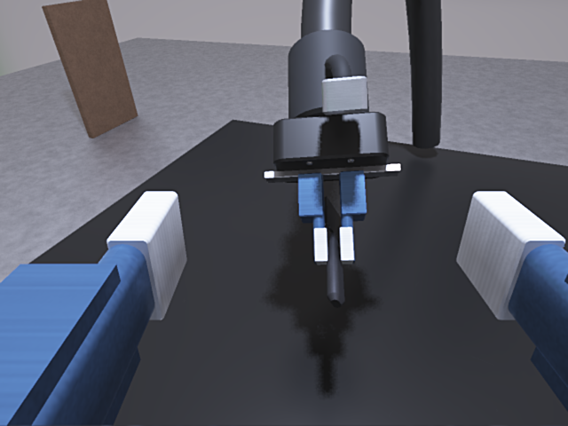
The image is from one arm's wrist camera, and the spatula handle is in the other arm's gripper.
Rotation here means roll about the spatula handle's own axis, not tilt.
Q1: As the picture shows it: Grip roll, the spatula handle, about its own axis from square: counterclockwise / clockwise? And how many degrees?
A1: counterclockwise, 25 degrees
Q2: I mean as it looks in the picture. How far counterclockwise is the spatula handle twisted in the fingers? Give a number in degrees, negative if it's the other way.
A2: 25
